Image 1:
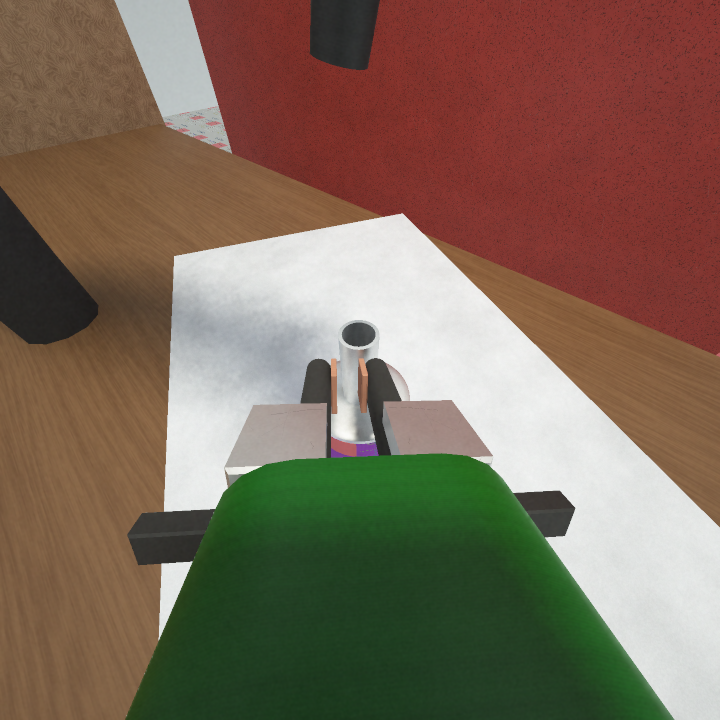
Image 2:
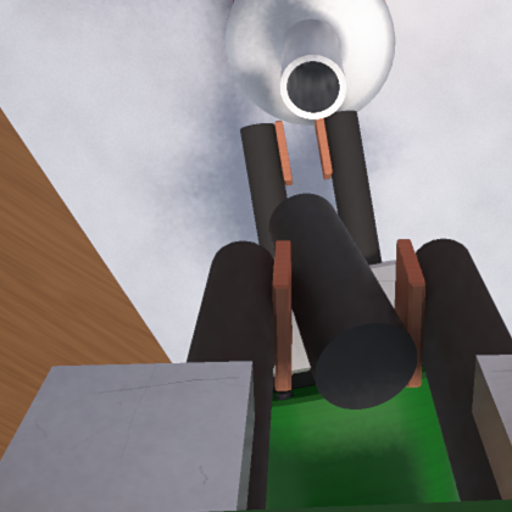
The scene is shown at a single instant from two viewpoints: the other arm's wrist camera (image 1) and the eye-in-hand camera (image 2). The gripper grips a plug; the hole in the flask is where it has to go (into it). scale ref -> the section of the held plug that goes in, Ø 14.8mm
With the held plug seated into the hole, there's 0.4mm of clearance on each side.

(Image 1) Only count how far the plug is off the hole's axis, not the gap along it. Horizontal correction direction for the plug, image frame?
right

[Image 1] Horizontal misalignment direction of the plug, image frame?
left

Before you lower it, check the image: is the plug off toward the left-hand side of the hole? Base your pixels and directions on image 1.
Yes

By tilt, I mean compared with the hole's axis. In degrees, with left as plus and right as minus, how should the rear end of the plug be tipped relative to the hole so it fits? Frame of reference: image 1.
+11°
